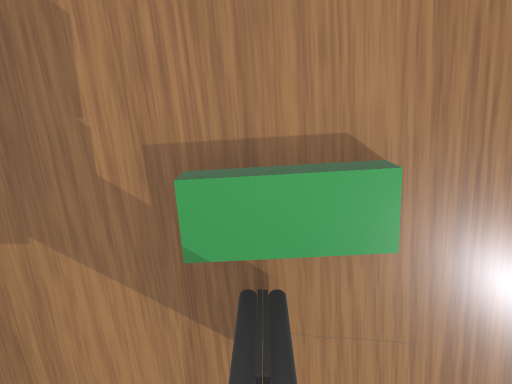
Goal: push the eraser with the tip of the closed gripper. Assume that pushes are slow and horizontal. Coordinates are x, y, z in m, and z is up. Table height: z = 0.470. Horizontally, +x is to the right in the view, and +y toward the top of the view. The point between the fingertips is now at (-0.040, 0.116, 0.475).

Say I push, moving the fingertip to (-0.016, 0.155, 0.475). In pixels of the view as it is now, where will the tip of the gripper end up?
(357, 190)

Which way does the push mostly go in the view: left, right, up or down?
up

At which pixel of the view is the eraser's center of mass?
(286, 210)

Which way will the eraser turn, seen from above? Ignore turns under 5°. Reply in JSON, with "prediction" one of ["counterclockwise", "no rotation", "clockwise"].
{"prediction": "counterclockwise"}

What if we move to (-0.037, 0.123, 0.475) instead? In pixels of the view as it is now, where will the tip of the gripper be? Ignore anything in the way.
(273, 301)

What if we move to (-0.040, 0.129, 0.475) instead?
(262, 282)
